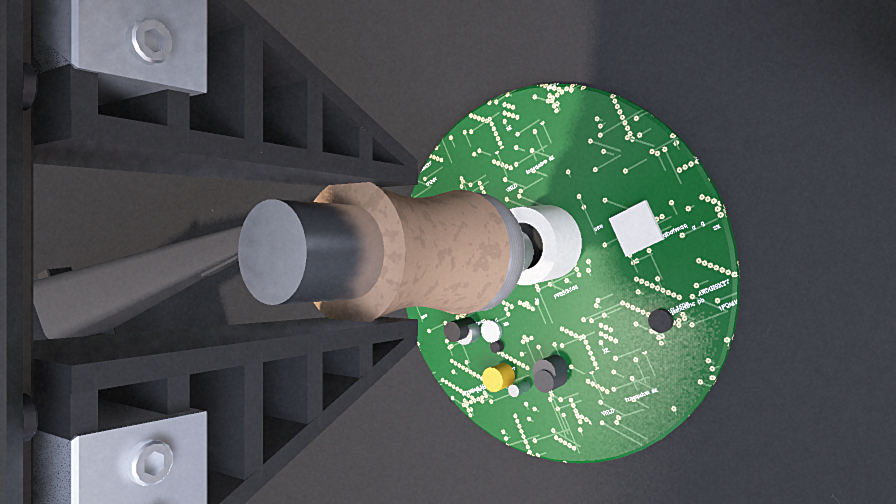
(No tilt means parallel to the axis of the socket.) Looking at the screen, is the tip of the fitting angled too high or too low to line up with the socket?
Too low
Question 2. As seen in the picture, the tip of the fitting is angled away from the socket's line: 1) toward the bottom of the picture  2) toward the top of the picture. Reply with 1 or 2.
1
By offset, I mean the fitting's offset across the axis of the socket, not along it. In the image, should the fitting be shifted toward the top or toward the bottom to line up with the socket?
Toward the top
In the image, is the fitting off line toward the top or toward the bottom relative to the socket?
Toward the bottom
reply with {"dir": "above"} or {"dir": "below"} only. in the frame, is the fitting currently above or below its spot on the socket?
{"dir": "below"}
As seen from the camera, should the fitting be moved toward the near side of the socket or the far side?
far
